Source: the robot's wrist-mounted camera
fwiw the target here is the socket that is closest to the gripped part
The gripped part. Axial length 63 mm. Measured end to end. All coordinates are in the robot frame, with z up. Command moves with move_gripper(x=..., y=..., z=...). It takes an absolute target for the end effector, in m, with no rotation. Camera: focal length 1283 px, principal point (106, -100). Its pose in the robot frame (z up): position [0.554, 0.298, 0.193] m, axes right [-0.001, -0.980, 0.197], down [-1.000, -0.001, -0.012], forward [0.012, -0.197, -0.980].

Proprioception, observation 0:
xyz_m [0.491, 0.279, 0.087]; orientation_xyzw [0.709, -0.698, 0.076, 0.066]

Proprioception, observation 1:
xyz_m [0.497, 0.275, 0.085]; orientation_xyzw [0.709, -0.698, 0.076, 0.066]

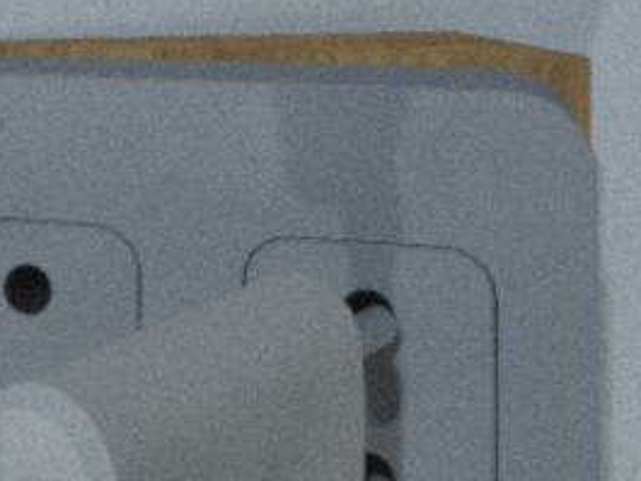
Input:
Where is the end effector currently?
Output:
[0.497, 0.275, 0.085]

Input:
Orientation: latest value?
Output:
[0.709, -0.698, 0.076, 0.066]

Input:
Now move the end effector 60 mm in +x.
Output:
move_gripper(x=0.557, y=0.275, z=0.085)
